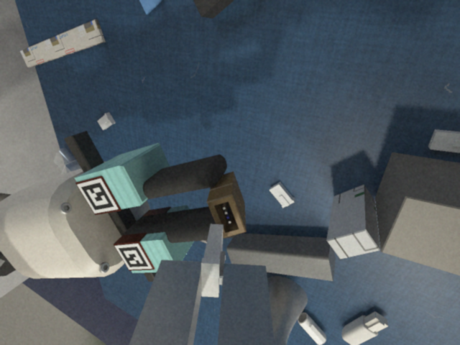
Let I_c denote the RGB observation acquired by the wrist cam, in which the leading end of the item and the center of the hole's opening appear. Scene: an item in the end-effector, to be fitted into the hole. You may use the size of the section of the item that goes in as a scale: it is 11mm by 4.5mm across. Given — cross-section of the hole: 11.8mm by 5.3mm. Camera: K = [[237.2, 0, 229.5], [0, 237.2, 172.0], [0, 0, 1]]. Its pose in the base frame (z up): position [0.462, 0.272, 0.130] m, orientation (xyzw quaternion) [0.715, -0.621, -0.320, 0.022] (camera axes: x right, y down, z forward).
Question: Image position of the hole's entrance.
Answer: [226, 217]

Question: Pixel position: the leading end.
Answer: [216, 236]

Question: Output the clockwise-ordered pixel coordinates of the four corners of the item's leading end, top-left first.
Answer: [210, 223], [223, 224], [222, 249], [210, 248]

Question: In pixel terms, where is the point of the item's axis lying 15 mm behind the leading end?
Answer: [212, 267]

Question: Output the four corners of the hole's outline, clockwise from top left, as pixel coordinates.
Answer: [214, 205], [228, 201], [239, 229], [225, 233]

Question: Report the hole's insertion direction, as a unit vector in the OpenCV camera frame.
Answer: [0.03, -0.35, 0.93]

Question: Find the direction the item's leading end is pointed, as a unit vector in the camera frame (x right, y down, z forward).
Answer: [0.04, -0.37, 0.93]

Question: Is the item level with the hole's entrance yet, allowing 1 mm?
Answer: yes

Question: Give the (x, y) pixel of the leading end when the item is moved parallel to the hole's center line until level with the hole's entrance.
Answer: [216, 236]

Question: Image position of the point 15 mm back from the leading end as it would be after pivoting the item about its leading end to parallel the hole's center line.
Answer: [212, 266]

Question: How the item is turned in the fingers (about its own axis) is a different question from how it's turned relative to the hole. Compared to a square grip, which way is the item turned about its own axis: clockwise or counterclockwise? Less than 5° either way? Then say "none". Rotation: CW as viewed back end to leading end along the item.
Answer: none

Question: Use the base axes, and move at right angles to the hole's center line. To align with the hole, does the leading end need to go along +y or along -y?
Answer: -y

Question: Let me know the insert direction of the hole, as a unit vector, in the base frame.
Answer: [-0.14, 0.39, -0.91]

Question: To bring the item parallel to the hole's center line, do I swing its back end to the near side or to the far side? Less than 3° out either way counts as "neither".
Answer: neither

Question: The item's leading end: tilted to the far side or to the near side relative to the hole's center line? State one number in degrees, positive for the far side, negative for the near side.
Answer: -1

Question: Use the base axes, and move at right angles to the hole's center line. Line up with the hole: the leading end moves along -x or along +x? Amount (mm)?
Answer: 7.9 mm +x

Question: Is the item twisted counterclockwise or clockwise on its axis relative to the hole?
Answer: clockwise

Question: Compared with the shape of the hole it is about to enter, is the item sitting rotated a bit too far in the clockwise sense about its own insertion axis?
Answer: Yes

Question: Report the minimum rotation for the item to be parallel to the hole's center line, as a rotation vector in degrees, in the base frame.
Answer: [0, 1, 0]

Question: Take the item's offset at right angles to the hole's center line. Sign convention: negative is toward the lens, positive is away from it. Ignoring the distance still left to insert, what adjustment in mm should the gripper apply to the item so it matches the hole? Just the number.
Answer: -8.2

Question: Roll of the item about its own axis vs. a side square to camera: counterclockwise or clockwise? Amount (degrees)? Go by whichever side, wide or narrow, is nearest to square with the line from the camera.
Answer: 6° counterclockwise

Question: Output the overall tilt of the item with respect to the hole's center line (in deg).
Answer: 1
